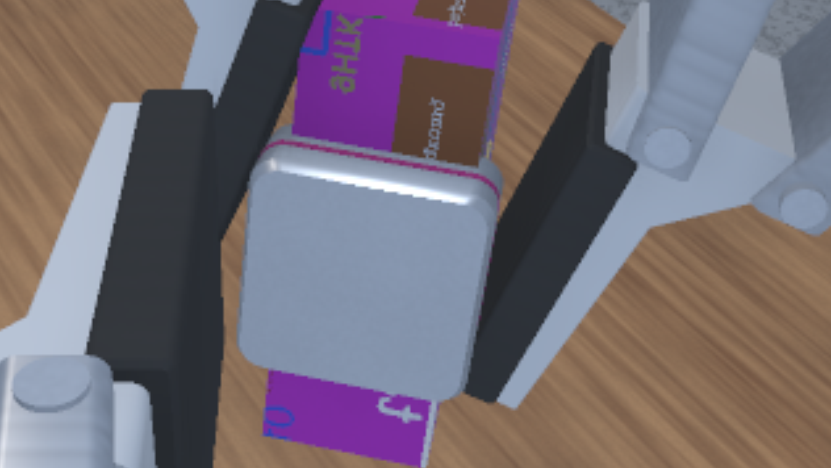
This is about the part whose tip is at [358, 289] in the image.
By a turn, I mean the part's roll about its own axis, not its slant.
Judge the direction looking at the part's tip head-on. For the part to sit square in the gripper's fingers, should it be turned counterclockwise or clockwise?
clockwise
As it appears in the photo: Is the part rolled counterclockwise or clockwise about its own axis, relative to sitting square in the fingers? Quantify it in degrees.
counterclockwise, 16°
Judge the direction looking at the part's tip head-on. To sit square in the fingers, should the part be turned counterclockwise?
no
